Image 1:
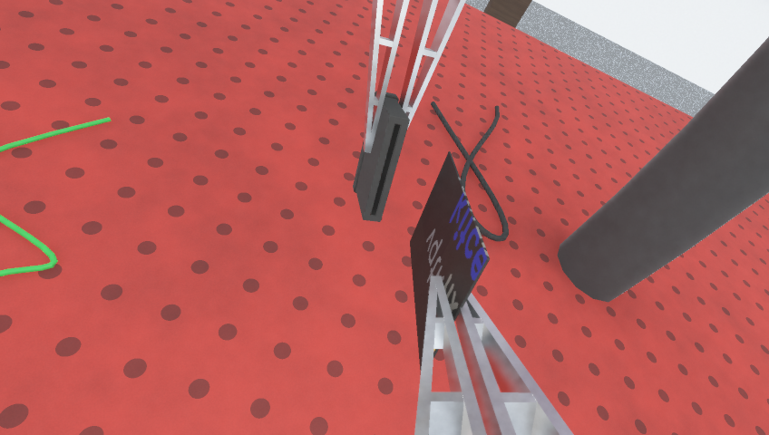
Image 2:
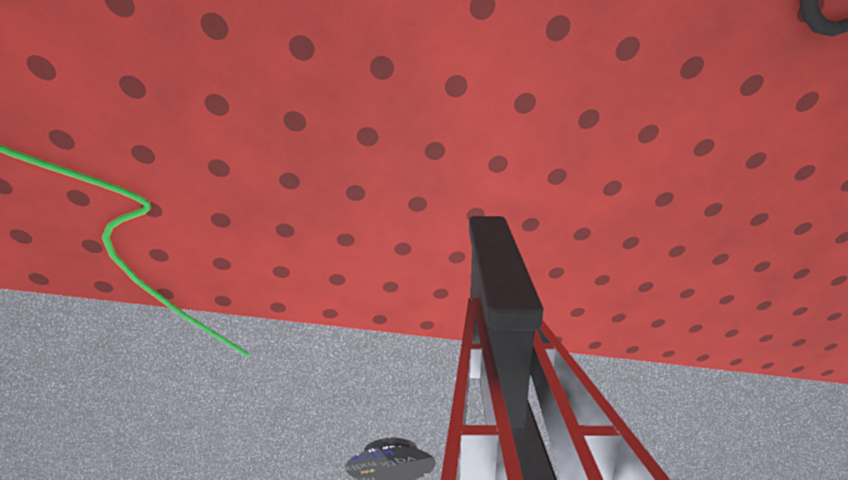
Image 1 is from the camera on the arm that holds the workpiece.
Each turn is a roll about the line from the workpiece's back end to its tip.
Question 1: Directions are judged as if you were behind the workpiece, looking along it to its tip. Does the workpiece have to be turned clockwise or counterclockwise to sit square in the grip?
counterclockwise

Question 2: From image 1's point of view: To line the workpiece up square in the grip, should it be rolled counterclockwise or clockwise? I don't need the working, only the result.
counterclockwise

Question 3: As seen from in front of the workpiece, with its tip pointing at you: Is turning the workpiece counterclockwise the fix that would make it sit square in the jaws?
no
